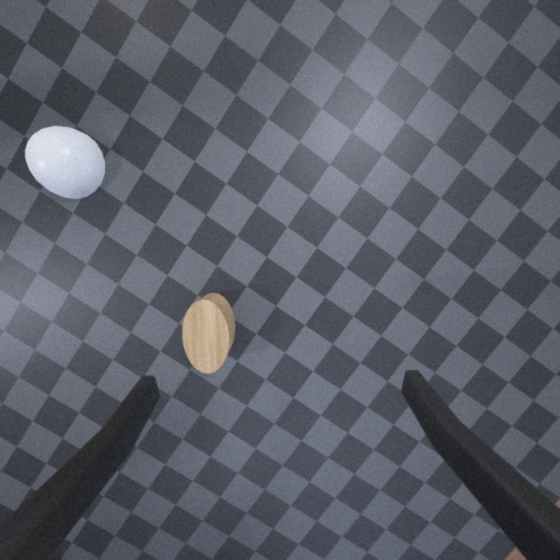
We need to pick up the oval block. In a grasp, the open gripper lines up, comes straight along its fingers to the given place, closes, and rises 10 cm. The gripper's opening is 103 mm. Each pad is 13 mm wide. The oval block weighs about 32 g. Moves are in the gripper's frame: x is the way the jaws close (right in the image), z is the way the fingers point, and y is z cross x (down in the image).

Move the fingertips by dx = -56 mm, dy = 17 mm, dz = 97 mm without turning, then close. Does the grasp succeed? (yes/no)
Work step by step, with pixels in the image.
Open fingertips: (142, 313) and (273, 310)
Their height above the table: 28 mm
Way in: clear.
The fingers overlap it by 5 mm from their tips.
Width at the pads: 31 mm
Once gripped, the pads press on it about 15° from head-on.
Weight: about 32 g
Center of mass: (210, 331)
The pads can hold that.
Answer: yes
